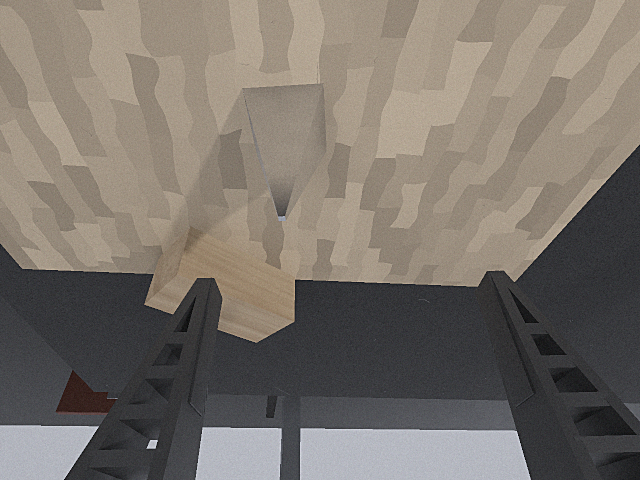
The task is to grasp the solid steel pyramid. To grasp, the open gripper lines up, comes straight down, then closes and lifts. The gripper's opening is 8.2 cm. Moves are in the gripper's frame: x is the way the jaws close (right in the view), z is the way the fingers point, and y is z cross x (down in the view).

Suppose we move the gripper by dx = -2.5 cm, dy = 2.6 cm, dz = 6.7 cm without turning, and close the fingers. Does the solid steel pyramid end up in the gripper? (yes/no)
yes
